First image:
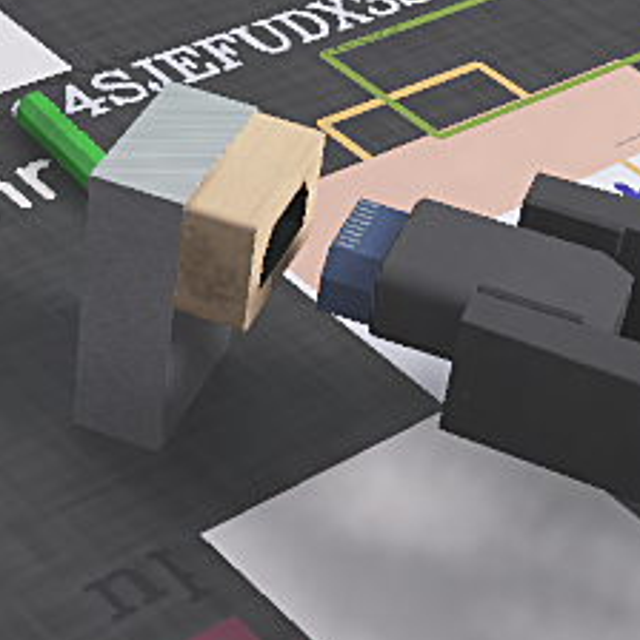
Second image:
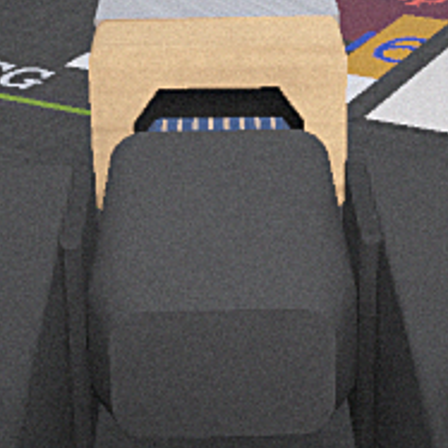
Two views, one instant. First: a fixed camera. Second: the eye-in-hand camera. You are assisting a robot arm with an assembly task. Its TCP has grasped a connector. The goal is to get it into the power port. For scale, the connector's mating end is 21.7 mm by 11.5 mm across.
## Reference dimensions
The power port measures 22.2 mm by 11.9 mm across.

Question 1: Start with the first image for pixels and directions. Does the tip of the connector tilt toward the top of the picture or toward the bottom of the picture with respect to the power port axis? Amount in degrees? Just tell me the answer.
0°
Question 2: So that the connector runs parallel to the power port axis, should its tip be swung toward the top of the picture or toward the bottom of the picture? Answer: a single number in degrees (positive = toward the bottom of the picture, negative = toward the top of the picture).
0
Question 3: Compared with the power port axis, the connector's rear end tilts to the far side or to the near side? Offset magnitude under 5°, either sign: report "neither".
neither
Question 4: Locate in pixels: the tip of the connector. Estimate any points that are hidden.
(340, 247)
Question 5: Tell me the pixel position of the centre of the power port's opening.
(285, 230)
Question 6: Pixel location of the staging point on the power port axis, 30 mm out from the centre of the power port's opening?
(451, 282)
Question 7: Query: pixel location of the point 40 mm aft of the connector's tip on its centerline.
(565, 318)
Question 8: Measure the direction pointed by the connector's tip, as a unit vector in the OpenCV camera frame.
[-0.94, -0.30, 0.18]
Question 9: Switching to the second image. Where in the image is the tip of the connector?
(219, 160)
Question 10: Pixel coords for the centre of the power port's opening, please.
(219, 130)
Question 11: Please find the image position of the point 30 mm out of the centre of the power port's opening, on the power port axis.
(220, 233)
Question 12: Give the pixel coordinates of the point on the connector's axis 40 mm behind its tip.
(222, 326)
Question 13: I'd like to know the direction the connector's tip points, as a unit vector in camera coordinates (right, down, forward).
[-0.01, -0.35, 0.93]
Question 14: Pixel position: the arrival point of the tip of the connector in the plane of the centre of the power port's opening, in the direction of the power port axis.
(219, 130)
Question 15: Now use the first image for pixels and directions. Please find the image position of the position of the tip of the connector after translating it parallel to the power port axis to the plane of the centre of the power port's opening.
(285, 230)
